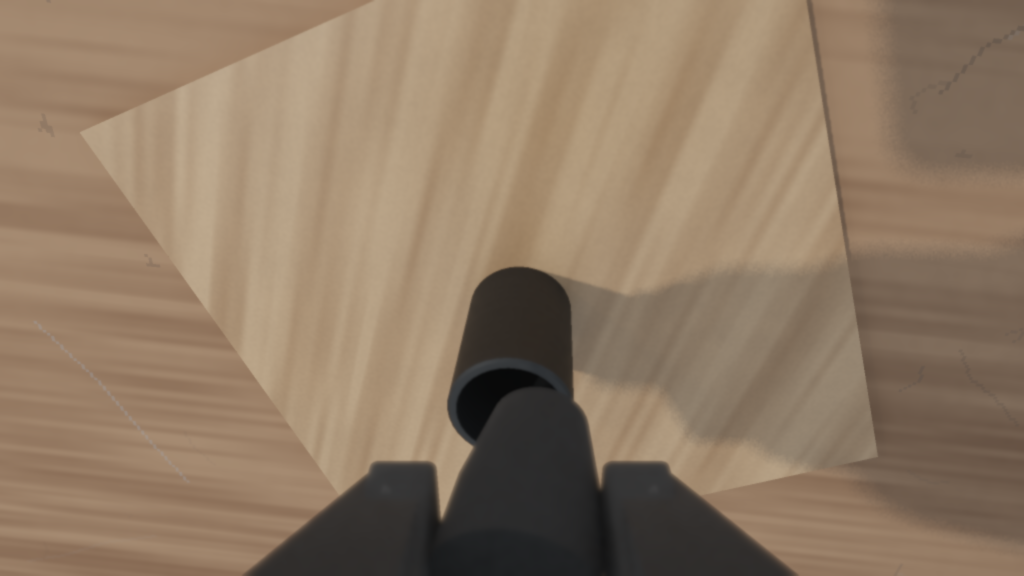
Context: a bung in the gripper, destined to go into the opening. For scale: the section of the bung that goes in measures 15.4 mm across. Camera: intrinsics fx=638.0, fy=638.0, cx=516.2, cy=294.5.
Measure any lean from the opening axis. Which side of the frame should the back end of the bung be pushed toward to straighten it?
Right

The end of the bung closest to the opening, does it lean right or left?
It leans right.

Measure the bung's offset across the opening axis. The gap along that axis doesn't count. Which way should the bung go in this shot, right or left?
It should go left.

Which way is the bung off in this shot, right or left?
It's off to the right.

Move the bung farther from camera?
Yes

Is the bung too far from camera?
No
